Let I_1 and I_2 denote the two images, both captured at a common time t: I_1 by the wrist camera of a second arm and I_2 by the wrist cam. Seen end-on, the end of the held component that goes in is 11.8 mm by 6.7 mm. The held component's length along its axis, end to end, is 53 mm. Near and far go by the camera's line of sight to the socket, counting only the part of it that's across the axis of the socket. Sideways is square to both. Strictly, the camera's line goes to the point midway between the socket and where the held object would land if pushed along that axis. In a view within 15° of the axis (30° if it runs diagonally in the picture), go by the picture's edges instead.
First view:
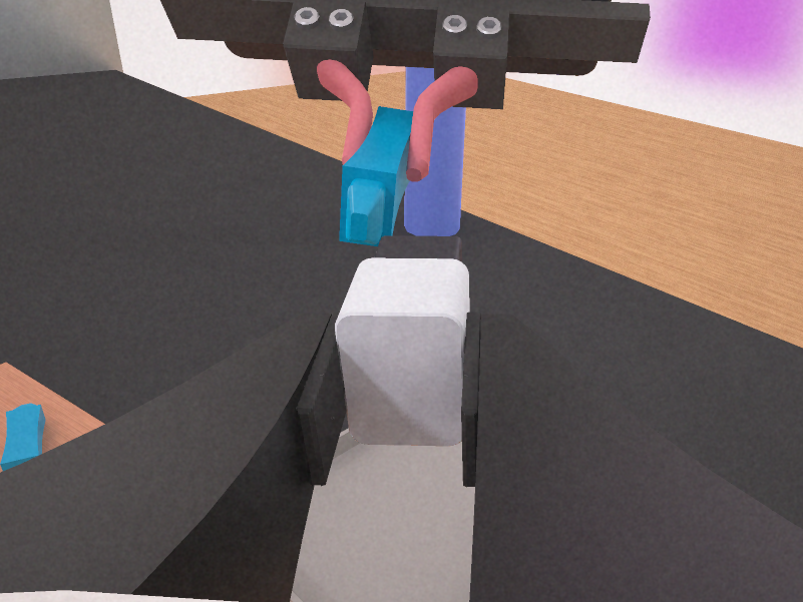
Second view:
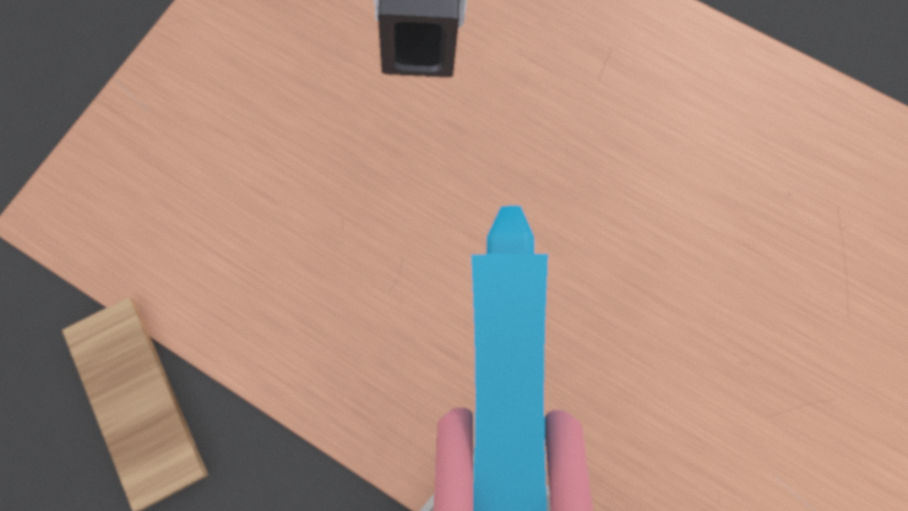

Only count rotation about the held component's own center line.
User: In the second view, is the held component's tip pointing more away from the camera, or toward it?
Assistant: Away
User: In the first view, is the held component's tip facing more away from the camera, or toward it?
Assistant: Toward
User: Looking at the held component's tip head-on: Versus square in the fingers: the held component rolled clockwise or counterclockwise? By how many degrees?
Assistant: Clockwise, 6°
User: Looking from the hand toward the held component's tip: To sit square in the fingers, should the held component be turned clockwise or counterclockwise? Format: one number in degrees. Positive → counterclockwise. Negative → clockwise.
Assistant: -6
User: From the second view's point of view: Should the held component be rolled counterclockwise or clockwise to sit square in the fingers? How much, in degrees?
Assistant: Clockwise, 6°
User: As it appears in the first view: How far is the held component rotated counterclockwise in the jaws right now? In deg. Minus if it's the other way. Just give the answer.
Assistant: -6
